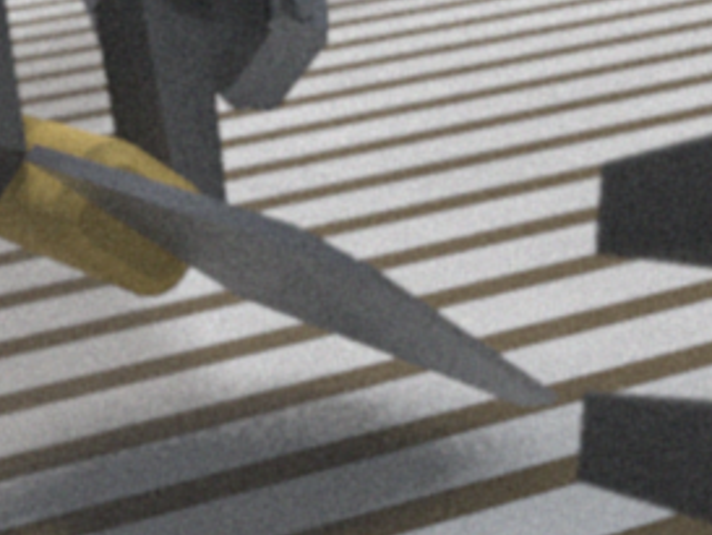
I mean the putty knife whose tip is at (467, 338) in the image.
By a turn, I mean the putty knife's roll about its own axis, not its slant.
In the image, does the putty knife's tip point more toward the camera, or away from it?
Toward
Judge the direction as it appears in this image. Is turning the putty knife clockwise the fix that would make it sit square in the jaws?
No
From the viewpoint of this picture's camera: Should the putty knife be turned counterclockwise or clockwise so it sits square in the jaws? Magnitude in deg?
Counterclockwise, 17 degrees
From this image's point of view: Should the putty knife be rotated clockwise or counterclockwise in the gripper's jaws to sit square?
Counterclockwise
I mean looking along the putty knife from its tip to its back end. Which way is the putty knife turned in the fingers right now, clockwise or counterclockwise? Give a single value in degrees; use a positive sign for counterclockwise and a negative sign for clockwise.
-17
